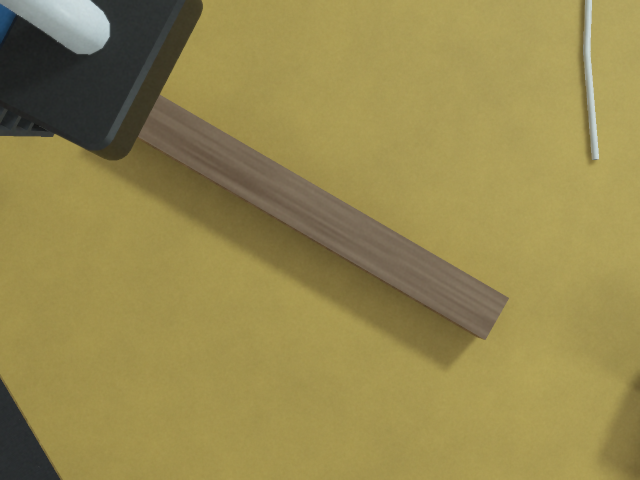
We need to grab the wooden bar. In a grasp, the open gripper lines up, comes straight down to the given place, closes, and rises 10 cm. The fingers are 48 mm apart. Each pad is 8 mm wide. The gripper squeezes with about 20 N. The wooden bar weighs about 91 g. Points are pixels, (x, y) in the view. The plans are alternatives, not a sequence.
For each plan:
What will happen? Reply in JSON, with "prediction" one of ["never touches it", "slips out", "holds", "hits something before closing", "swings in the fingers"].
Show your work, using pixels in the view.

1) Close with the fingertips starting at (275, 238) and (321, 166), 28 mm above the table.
Way in: clear.
Between the pads: nothing. They close 6 mm short of it.
Answer: {"prediction": "never touches it"}

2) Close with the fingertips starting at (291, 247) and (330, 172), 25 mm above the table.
Way in: clear.
Between the pads: nothing. They close 3 mm short of it.
Answer: {"prediction": "never touches it"}
